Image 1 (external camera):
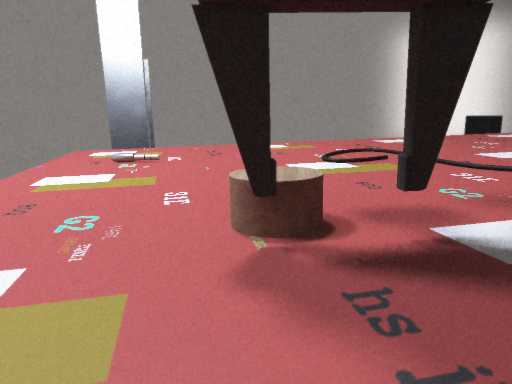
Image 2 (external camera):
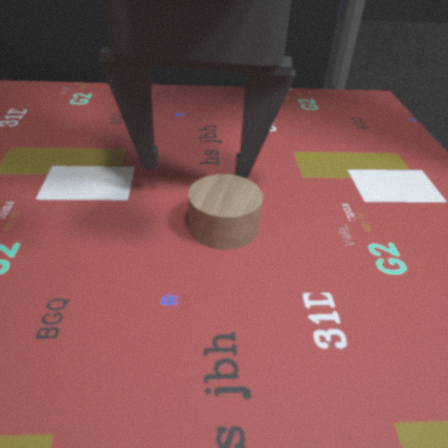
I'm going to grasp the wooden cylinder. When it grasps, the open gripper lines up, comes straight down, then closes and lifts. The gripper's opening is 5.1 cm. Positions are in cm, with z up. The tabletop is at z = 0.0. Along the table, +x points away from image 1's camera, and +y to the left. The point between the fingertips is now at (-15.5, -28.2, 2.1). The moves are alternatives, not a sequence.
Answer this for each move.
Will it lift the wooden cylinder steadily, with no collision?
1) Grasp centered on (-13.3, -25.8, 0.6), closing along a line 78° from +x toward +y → Yes.
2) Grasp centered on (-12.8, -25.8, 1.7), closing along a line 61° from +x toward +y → Yes.
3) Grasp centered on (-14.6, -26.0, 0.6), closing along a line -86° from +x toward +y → No.
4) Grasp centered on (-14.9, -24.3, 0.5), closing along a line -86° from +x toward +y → No.
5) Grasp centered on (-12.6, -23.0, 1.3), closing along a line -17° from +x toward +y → No.
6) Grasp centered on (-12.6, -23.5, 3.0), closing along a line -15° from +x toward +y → No.
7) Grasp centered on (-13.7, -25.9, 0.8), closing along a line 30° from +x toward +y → No.
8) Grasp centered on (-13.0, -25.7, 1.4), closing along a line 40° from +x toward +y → Yes.
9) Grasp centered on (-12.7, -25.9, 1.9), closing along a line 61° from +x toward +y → Yes.
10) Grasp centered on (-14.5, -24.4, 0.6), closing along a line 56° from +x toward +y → No.
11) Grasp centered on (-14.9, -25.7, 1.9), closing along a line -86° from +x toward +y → No.
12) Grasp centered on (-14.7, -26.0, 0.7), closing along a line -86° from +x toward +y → No.
